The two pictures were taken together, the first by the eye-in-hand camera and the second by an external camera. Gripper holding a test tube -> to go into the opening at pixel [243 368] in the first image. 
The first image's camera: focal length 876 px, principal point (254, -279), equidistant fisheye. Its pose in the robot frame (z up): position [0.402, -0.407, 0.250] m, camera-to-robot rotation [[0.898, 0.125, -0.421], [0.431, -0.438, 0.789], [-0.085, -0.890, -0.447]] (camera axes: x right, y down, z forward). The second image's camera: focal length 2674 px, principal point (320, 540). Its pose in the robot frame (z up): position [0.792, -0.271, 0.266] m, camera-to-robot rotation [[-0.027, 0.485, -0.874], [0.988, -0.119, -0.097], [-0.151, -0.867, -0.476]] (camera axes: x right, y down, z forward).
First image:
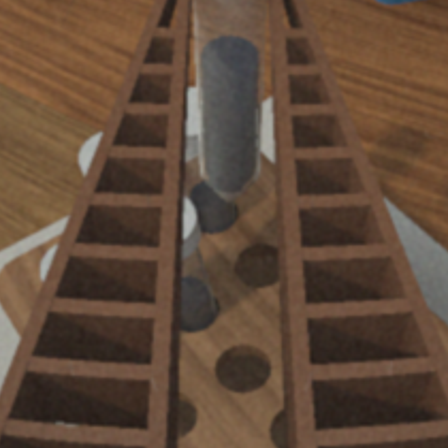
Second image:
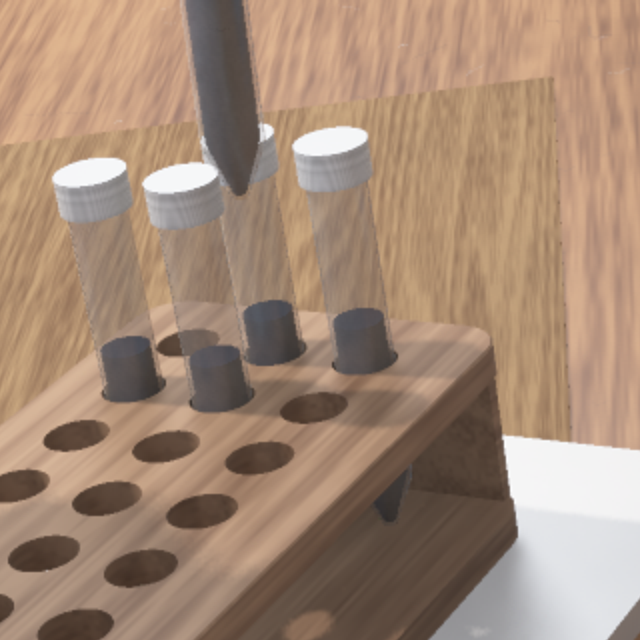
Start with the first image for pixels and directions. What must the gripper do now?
Swing the test tube's back end 6° to the left, pivoting on its tip. Shift the test tube 6 mm to the left and 22 mm nearer to the camera. Then push it straight in.
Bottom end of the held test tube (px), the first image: (230, 196)
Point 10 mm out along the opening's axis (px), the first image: (238, 353)
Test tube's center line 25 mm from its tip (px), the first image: (230, 125)
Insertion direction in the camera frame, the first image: [0.09, 0.89, 0.45]
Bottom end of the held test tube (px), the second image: (240, 196)
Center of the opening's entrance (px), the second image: (166, 446)
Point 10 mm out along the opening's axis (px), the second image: (156, 398)
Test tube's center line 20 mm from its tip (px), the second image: (226, 94)
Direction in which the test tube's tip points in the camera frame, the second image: [0.11, 0.82, 0.56]
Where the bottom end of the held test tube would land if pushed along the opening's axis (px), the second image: (279, 412)
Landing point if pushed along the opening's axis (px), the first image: (249, 286)
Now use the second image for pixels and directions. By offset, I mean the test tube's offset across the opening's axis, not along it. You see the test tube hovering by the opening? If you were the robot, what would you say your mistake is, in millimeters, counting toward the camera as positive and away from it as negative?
-5 mm
